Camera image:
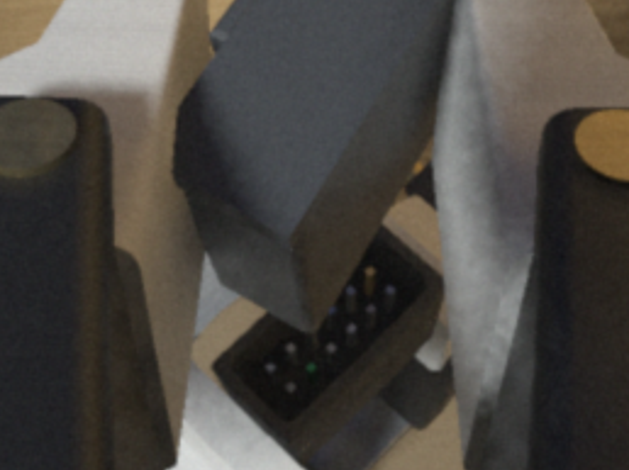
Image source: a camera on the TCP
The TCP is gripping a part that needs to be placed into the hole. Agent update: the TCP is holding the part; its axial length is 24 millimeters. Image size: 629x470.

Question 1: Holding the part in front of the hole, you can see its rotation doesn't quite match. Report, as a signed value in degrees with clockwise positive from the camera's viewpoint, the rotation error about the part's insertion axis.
-14 degrees

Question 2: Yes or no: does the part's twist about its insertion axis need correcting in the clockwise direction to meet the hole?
Yes

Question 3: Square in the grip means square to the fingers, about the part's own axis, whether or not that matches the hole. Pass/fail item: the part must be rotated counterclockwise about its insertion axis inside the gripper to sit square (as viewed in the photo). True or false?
True

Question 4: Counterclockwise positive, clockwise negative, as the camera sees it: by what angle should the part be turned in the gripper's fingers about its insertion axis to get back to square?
29°

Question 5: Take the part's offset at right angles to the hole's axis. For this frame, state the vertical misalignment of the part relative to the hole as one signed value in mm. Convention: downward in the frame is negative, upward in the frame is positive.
+2.2 mm

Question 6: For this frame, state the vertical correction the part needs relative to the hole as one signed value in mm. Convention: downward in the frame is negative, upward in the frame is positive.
-2.2 mm

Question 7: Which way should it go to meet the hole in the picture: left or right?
Left

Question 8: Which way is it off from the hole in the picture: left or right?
Right

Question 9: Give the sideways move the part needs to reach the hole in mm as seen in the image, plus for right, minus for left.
-1.0 mm
